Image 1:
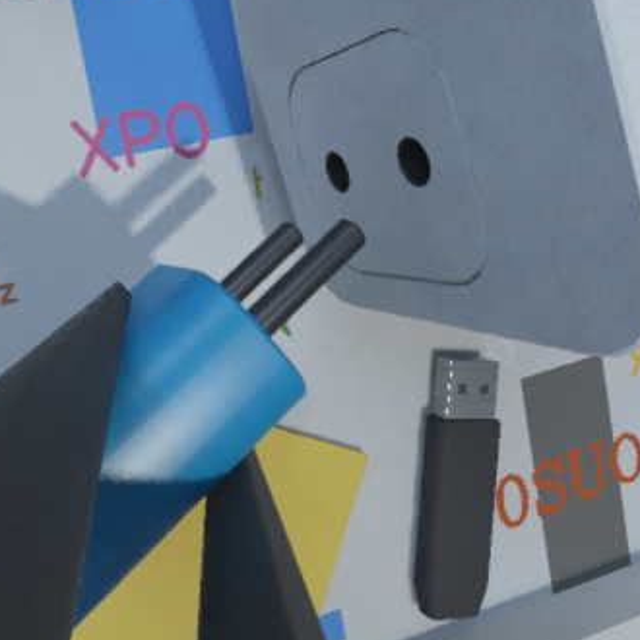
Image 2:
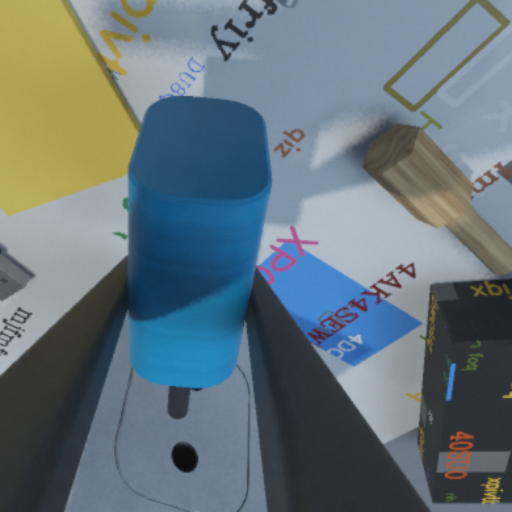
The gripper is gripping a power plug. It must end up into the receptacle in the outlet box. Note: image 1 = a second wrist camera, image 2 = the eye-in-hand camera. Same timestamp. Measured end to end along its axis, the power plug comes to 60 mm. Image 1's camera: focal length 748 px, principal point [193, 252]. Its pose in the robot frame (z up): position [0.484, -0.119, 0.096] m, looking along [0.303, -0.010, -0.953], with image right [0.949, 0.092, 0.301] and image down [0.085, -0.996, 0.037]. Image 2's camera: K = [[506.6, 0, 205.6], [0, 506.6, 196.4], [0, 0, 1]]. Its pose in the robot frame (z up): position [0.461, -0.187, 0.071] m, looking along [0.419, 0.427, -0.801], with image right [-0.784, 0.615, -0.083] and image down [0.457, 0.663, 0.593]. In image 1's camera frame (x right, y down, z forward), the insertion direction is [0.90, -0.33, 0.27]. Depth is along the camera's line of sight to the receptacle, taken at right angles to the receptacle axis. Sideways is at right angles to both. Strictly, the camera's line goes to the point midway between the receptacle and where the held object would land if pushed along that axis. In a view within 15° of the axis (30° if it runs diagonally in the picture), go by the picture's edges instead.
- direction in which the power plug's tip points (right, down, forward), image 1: [0.72, -0.67, 0.18]
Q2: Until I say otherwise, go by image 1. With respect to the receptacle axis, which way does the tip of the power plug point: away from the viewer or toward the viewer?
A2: toward
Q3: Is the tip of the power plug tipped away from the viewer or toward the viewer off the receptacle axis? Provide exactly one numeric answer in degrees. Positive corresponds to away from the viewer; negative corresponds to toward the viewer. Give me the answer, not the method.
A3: -4.7
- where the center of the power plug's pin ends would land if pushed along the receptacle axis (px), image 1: [366, 213]
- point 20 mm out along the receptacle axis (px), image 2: [232, 371]
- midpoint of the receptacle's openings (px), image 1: [371, 167]
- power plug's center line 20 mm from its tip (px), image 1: [218, 330]
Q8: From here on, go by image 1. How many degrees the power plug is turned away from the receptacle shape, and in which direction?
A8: 2.0° counterclockwise
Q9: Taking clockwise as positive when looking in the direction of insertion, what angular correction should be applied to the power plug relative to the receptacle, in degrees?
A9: 2.0°
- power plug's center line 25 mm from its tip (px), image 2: [188, 294]
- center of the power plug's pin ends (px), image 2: [181, 371]
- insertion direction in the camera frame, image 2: [-0.46, 0.69, 0.56]
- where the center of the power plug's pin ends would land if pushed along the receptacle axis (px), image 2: [167, 387]
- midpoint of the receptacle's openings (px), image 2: [189, 415]
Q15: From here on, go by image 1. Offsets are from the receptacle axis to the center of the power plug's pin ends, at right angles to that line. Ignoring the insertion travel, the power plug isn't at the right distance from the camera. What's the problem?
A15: It's too far from the camera.
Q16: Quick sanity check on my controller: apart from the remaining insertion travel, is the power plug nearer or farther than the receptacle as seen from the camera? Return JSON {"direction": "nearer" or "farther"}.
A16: {"direction": "farther"}
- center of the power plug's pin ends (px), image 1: [322, 230]
